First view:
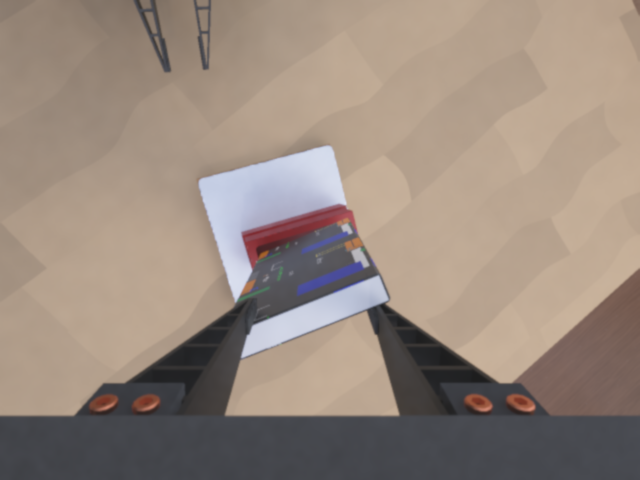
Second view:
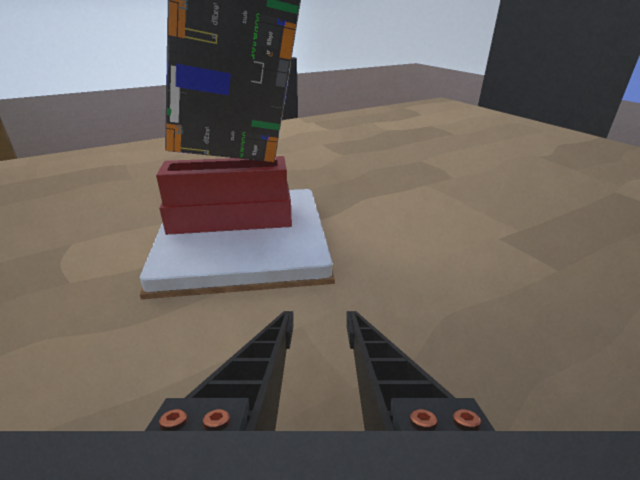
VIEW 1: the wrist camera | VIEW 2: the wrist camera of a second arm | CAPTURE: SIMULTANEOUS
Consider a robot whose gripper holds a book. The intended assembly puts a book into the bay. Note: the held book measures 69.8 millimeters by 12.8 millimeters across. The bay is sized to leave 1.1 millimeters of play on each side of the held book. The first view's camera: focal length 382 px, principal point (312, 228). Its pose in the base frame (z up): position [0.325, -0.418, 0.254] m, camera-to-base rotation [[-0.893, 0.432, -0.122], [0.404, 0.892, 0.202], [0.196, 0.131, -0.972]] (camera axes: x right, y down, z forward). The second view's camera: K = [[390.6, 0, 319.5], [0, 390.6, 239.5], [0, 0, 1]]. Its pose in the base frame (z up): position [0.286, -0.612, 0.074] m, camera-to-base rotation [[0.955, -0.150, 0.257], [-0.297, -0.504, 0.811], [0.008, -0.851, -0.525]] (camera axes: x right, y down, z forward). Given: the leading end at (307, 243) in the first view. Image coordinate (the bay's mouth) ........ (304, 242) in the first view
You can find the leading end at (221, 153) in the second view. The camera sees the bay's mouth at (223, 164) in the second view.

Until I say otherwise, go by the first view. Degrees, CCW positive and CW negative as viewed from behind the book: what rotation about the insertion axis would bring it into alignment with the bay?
-8°
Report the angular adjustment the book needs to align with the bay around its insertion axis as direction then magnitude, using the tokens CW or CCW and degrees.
CW 8
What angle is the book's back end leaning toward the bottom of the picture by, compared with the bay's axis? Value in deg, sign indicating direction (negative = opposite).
+3
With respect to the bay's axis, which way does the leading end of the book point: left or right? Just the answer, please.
Right
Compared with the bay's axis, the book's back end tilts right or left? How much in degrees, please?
Left, 11°
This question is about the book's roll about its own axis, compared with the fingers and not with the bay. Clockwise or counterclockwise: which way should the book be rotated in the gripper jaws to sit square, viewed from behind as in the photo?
Clockwise
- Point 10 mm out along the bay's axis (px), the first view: (307, 244)
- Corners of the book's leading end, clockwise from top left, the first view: (260, 254), (348, 217), (354, 232), (266, 269)
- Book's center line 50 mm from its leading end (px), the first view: (306, 263)
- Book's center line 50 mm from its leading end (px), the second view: (229, 74)
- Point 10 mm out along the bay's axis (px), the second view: (222, 150)
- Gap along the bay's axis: 8 mm
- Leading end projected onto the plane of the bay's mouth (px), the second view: (223, 164)
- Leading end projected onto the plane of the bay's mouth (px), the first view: (305, 242)
